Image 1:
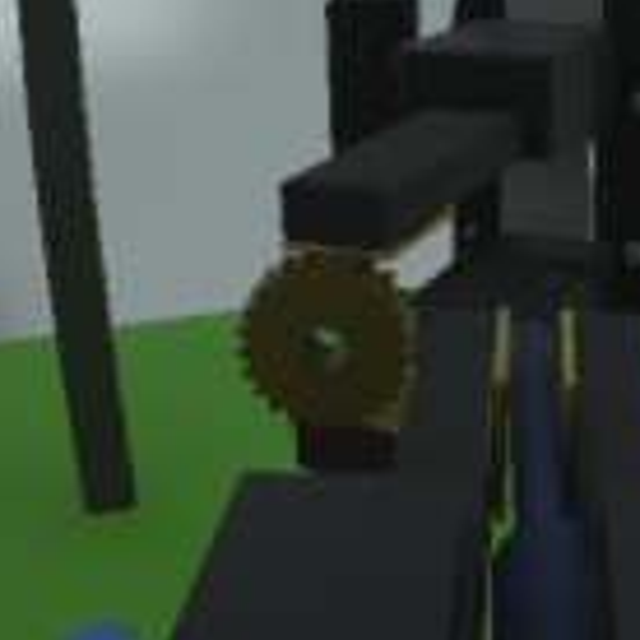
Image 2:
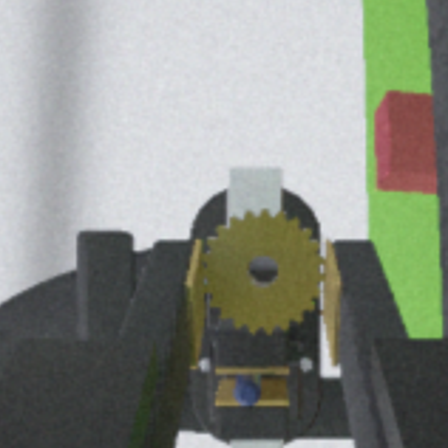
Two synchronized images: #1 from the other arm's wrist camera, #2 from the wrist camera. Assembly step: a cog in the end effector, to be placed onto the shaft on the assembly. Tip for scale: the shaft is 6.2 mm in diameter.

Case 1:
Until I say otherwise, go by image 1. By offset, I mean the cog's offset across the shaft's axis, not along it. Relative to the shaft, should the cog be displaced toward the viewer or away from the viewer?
Toward the viewer
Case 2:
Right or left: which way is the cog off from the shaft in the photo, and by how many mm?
Left, 28.2 mm
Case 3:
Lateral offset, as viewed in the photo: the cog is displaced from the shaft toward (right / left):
Left
